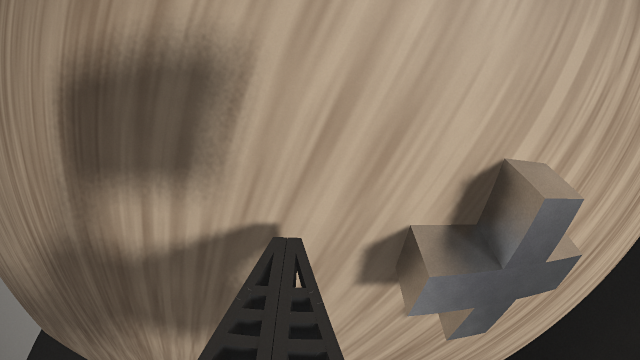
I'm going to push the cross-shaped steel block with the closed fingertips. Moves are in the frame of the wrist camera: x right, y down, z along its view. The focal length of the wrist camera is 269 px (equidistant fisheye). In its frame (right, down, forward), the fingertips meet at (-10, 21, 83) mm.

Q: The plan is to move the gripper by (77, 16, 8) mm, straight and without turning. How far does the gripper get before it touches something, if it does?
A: About 37 mm

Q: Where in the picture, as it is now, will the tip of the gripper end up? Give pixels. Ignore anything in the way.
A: (484, 271)

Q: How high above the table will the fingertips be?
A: 14 mm

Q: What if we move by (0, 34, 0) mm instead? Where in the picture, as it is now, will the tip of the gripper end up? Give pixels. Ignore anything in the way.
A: (291, 337)

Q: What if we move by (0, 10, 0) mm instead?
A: (288, 274)
